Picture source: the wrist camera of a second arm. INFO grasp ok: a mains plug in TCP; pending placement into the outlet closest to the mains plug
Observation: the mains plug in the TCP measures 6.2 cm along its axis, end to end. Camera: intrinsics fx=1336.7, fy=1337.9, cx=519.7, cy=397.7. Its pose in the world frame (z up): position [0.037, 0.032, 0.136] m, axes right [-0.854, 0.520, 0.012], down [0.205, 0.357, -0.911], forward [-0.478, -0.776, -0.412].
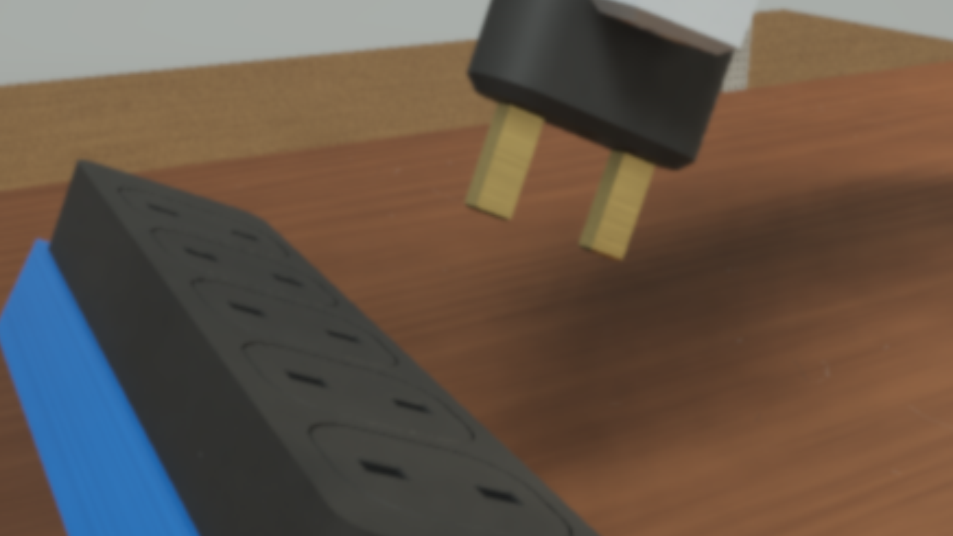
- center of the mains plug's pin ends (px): (544,235)
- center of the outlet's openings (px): (442,481)
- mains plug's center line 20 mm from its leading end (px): (586,111)
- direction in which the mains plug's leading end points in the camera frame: [-0.32, 0.94, 0.10]
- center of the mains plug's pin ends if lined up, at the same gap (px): (544,236)
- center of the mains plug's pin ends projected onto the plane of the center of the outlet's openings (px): (443,477)
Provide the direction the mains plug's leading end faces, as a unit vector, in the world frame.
[0.42, 0.09, -0.90]
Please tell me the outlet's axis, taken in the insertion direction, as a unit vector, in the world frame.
[0.41, -0.04, -0.91]
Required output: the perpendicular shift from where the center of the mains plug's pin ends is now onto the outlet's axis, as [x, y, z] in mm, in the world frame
[1.4, 2.1, 0.6]
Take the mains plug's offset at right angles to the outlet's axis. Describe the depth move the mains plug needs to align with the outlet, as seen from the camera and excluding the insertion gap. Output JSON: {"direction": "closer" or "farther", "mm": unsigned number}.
{"direction": "closer", "mm": 3}
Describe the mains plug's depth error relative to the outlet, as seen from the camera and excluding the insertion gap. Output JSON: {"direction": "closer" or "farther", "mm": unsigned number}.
{"direction": "farther", "mm": 3}
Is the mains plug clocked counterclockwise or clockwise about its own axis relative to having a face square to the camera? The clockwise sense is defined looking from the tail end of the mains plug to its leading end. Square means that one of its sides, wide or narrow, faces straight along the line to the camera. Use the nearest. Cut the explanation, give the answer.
counterclockwise
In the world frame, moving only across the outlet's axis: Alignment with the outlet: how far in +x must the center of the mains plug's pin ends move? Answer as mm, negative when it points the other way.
1
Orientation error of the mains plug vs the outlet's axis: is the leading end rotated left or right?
right
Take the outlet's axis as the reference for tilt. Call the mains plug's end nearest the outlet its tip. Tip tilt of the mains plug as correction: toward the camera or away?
As correction, the tip should be tilted 6.3° away from the camera.
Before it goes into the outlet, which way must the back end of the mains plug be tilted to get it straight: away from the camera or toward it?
The back end must be tilted 6.3° toward the camera.
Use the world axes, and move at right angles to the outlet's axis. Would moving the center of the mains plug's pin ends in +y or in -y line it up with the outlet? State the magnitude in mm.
2 mm +y
